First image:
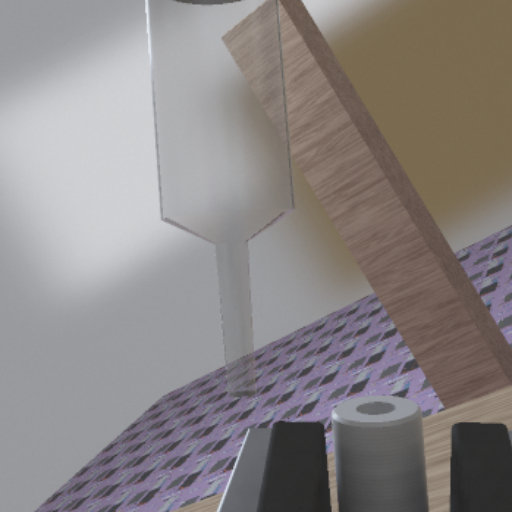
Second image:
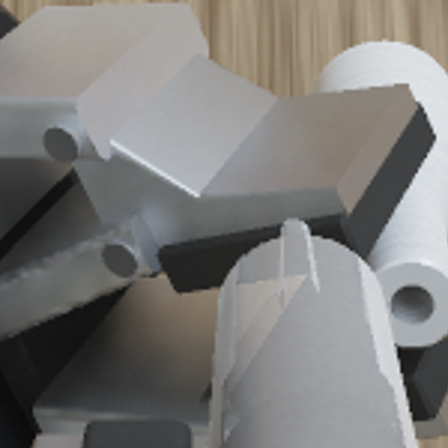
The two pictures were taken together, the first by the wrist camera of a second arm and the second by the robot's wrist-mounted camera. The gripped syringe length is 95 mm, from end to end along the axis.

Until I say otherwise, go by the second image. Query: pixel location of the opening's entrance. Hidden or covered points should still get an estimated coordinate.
x=412, y=305

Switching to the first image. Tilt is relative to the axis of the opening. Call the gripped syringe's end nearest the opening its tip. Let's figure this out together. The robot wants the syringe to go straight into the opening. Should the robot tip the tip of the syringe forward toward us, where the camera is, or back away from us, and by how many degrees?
Back away from us, 3 degrees.

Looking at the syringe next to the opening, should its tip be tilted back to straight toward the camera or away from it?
Its tip should be tilted back away from the camera.

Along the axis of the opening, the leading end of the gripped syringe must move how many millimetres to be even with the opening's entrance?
4 mm

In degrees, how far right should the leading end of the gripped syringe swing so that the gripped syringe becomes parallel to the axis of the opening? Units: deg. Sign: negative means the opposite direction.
0

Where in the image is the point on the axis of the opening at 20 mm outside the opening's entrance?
x=362, y=232

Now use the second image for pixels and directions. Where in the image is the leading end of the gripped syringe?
x=294, y=232

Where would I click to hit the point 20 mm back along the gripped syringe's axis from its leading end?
x=301, y=320

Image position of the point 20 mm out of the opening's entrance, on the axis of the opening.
x=428, y=408

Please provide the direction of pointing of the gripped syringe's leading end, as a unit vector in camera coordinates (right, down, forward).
[0.03, -0.18, 0.98]

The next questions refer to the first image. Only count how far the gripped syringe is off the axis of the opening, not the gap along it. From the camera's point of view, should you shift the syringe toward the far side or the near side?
The far side

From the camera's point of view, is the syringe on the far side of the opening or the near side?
The near side

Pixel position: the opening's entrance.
x=375, y=408

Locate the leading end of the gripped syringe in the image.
x=242, y=393

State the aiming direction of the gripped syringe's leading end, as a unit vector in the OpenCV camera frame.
[0.08, 0.99, -0.06]

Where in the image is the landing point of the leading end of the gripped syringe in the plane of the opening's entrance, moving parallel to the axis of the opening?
x=245, y=434

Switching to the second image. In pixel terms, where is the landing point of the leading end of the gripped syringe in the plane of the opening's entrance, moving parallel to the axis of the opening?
x=295, y=215

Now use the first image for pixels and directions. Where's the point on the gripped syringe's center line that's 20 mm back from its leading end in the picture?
x=228, y=204
